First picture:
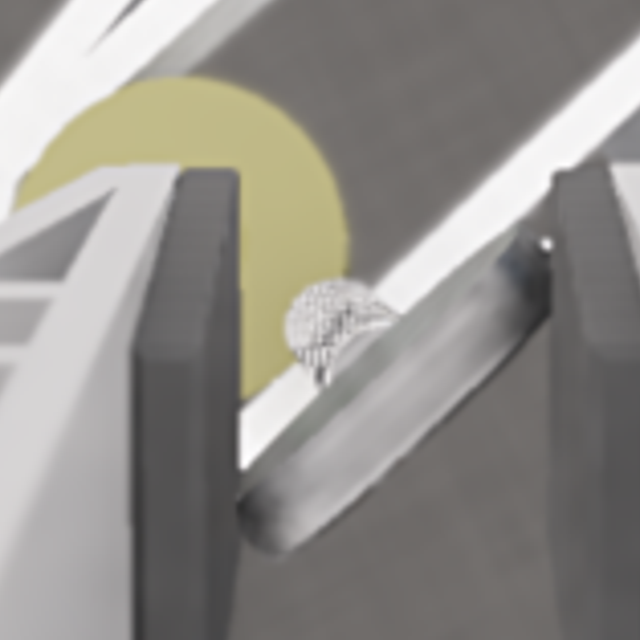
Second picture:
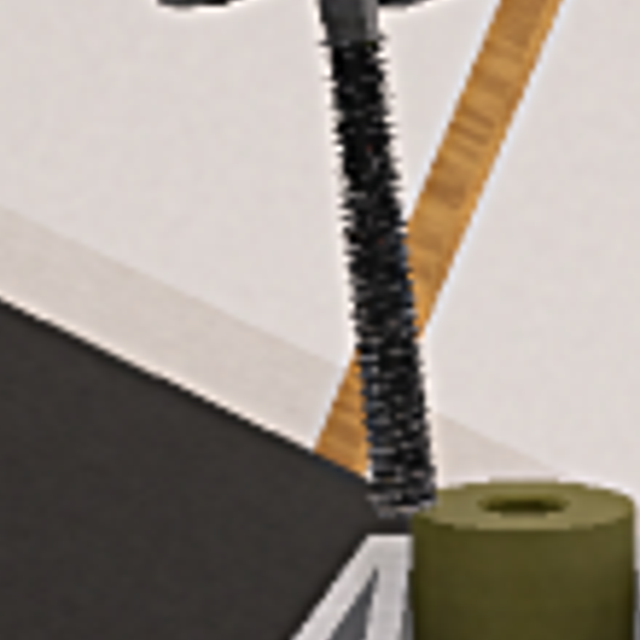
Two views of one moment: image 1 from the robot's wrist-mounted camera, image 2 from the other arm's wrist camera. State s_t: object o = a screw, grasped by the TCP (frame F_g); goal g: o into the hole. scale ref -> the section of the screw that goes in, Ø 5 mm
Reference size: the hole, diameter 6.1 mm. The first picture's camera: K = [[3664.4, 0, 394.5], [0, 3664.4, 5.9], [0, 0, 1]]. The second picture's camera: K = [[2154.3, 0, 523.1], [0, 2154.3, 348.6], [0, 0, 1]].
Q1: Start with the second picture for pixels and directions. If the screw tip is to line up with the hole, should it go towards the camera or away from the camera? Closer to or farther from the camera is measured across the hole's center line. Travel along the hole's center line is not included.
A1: away

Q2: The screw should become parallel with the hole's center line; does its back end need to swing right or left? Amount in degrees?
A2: right, 5.9°

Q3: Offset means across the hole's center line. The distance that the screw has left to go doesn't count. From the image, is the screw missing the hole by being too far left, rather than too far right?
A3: Yes

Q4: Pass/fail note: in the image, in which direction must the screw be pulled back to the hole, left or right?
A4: Right
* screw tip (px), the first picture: (336, 328)
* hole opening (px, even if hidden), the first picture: (178, 243)
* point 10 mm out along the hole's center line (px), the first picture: (166, 236)
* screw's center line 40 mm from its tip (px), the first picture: (398, 394)
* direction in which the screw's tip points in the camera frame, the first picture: [-0.07, 0.02, 1.00]
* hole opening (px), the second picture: (523, 503)
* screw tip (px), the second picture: (406, 507)
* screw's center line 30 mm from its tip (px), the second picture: (358, 85)
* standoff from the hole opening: 0.4 mm
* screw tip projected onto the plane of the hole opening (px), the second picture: (406, 512)
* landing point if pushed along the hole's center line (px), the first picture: (336, 328)
